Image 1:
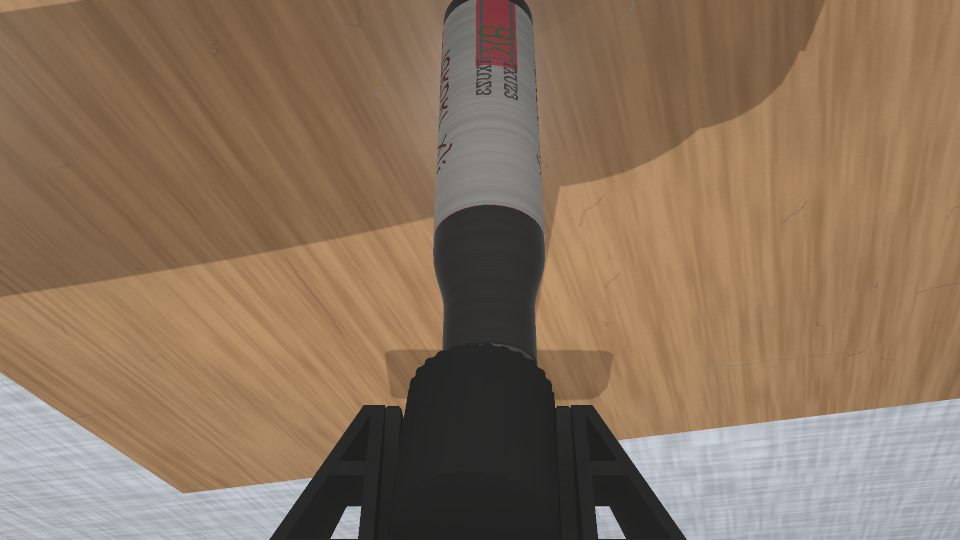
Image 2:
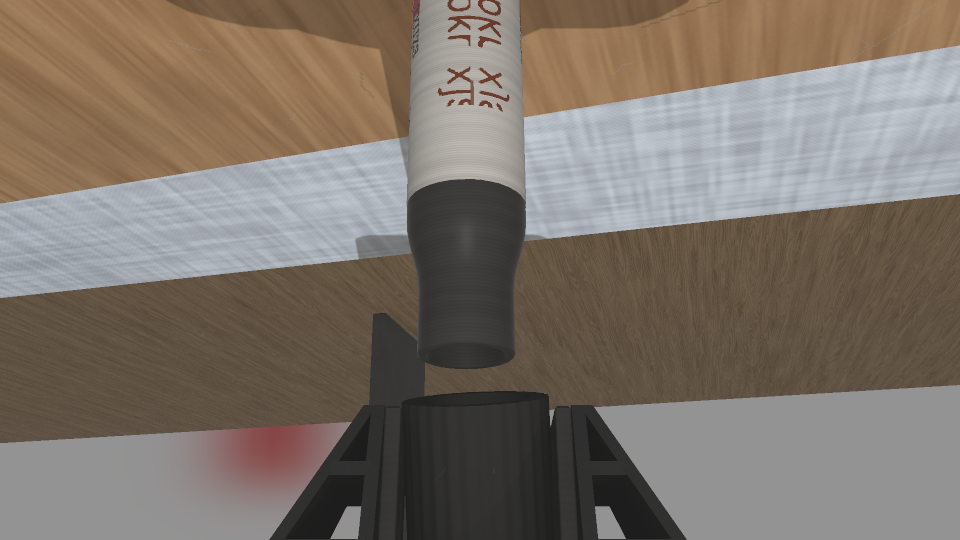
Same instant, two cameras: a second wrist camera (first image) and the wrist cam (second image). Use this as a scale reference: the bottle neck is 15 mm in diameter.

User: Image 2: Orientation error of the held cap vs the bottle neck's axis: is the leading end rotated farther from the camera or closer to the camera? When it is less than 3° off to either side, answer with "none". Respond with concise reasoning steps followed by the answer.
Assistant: If it were straight, the held cap would be seen about 77° from end-on
It's seen about 95° from end-on
Its back end leans 95 - 77 = 18° farther from the camera, so its leading end points closer to the camera
Answer: closer
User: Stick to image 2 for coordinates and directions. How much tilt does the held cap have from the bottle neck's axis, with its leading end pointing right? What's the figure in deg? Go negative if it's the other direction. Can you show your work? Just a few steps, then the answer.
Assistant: Leading end at (475, 398)
20 mm back along its center line: (481, 533)
If it were straight, that would be at (475, 537)
The difference has a component of 6.2 px right
At about 6.89 px/mm, that's 6.2 / 6.89 = 0.9 mm
Its back end leans asin(0.9 / 20) = 3° that way, so its leading end points left
Answer: -3
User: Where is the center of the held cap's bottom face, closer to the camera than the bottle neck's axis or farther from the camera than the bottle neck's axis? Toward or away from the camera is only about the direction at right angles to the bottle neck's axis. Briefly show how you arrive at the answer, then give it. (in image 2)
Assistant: Image 2: leading end at (475, 398), bottle neck at (466, 356)
Image 1: leading end at (481, 399), bottle neck at (489, 367)
Let g be the gap along the axis, d the offset away from image 2's camera, and s the offset to the right in image 2
s ≈ 1.3 mm
In image 2 it looks 6.2 mm out along the axis: 0.96 g + 0.28 d = 6.2
In image 1 it looks 4.7 mm out along the axis: 0.87 g - 0.5 d - 0.01 s = 4.7
Solving: g = 6.1 mm, d = 1.2 mm
Answer: farther
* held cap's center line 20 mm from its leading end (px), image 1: (474, 505)
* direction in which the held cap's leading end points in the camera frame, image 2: [-0.05, -1.00, 0.06]
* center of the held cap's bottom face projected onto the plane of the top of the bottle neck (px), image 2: (474, 358)
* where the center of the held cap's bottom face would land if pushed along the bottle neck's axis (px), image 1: (481, 363)
